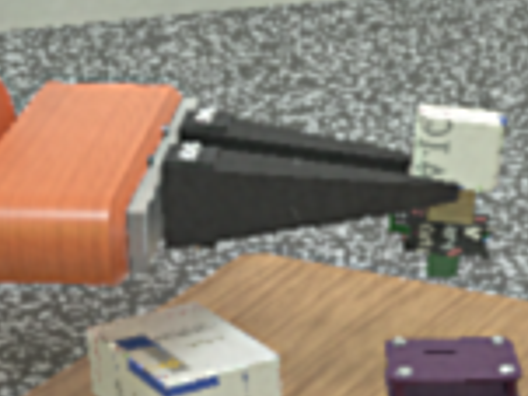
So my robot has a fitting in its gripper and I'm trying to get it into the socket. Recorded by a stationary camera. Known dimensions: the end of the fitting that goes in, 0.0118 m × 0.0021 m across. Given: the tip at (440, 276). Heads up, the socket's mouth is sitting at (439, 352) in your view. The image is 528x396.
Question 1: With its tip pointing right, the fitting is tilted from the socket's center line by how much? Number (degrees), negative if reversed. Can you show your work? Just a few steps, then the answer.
Tip at (440, 276)
50 mm back along its center line: (459, 142)
If it were straight, that would be at (443, 141)
The difference has a component of 15.5 px right
At about 2.88 px/mm, that's 15.5 / 2.88 = 5.4 mm
Its back end leans asin(5.4 / 50) = 6° that way, so its tip points left
Answer: -6
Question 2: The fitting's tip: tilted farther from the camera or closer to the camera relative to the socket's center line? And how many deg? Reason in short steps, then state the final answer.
If it were straight, the fitting would be seen about 69° from end-on
It's seen about 69° from end-on
Its back end leans 69 - 69 = 0°
Answer: 0°
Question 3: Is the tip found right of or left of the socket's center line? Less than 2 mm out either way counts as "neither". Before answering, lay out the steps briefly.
Tip at (440, 276), socket at (439, 352)
Gap along the axis ≈ 28.0 mm
Pushed straight in, it lands at (439, 347)
Its miss has a component of 0.1 px right
Scale that way ≈ 2.7 px/mm
Offset = 0.1 / 2.7 = 0.0 mm
Answer: neither
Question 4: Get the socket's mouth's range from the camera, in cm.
58.9 cm
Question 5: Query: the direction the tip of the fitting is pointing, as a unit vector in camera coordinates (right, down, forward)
[-0.14, 0.87, 0.47]
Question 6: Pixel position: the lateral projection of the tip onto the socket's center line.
(440, 280)
